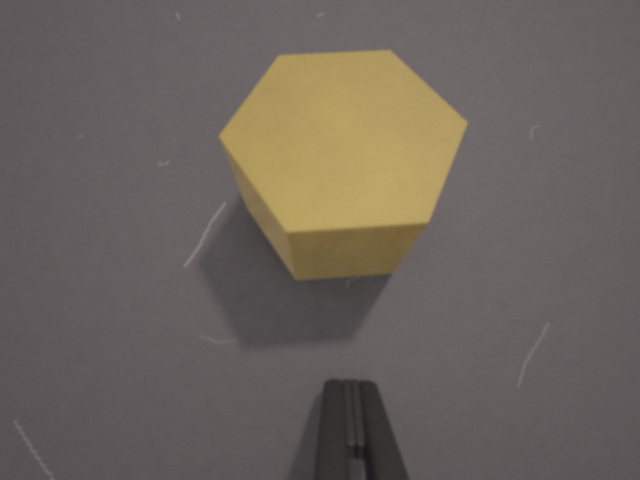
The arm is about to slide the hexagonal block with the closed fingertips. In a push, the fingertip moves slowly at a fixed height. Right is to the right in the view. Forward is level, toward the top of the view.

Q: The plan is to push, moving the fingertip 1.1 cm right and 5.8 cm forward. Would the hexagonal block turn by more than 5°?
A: Yes

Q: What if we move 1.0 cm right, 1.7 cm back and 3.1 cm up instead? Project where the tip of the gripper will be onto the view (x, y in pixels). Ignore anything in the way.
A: [415, 477]

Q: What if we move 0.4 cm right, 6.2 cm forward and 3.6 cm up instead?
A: [368, 140]
